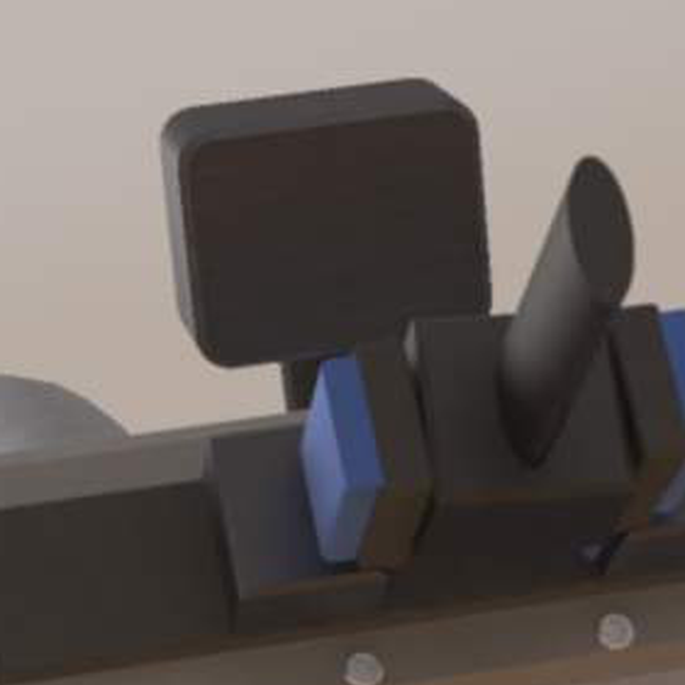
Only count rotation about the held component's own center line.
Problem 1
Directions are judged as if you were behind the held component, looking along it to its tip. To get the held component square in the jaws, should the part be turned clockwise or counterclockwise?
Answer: Clockwise
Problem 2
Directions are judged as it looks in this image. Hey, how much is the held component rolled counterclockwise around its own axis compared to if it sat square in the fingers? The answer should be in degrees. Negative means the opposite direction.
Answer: -5
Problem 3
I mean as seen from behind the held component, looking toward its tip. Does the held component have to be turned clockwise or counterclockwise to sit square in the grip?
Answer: Clockwise
